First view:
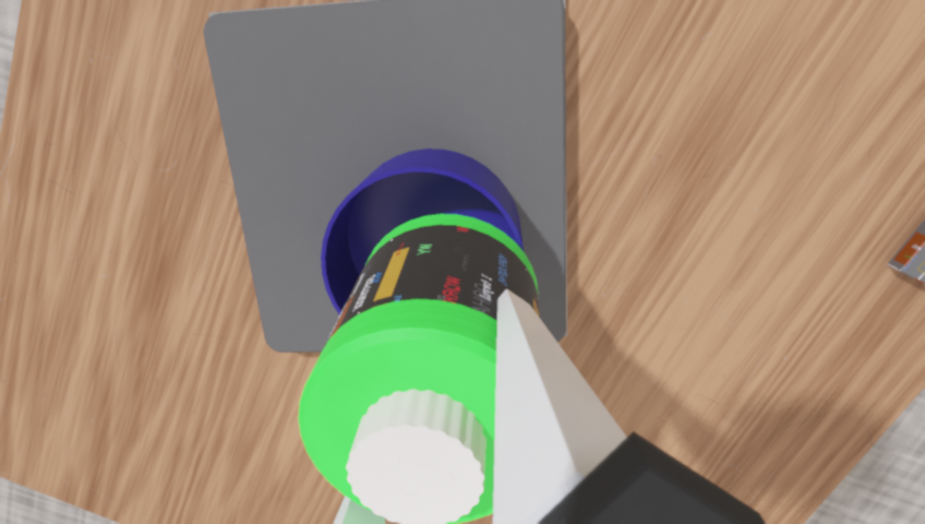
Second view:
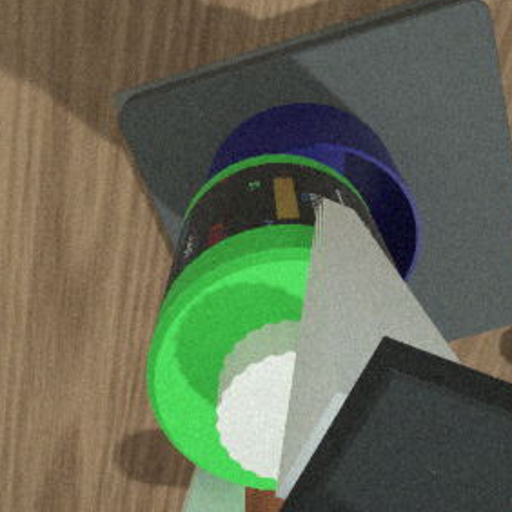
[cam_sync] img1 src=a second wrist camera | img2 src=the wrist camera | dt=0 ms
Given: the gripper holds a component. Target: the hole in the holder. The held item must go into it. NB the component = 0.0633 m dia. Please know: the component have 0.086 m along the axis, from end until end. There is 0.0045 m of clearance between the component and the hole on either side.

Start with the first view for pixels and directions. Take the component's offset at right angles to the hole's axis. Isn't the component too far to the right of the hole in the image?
Yes
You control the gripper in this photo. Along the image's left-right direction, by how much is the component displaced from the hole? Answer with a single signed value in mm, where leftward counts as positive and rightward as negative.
-12.1 mm
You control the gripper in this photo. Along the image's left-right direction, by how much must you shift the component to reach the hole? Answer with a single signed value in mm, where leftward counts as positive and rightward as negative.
+12.1 mm
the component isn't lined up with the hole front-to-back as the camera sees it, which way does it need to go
forward, toward the camera
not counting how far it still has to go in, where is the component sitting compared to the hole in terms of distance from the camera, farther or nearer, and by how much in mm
farther, 4.0 mm
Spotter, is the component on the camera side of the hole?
No
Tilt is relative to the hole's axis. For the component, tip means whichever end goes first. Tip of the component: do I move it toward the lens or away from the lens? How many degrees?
Away from the lens, 6°
